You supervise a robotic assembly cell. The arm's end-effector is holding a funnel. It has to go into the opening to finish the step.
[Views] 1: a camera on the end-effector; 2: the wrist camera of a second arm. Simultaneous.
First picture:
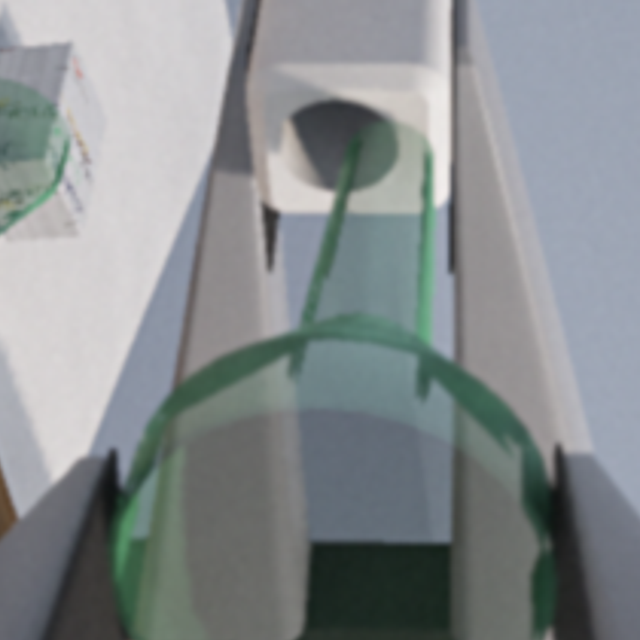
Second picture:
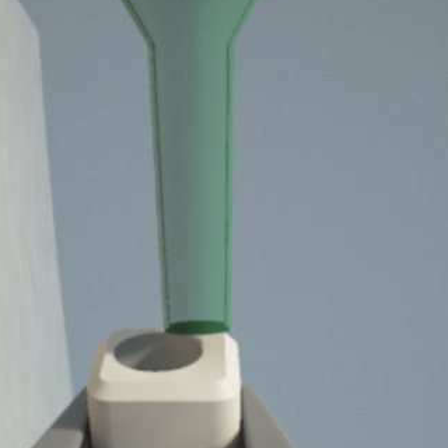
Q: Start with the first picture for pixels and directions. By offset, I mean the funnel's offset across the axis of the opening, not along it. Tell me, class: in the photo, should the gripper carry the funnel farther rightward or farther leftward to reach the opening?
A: It should carry it farther leftward.

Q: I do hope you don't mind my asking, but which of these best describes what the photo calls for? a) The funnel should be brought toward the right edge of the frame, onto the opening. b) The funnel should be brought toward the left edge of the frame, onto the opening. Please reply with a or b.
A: b

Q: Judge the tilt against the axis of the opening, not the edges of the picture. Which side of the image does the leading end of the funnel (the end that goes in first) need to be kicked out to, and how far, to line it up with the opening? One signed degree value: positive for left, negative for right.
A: 3°

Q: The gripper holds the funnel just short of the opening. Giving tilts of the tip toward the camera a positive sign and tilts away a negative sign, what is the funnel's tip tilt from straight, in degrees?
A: -15°

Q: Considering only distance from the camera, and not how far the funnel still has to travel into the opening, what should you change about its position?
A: Move it farther from the camera

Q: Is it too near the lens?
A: Yes

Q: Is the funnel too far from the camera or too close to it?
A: Too close to the camera, by 1.4 mm.
